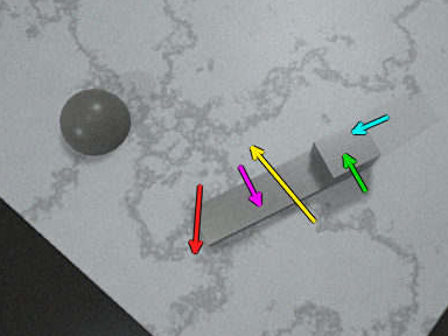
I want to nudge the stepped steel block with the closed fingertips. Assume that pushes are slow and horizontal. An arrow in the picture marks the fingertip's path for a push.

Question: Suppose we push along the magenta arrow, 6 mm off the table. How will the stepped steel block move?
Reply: It slides, and turns counterclockwise by about 20° (seen from above).
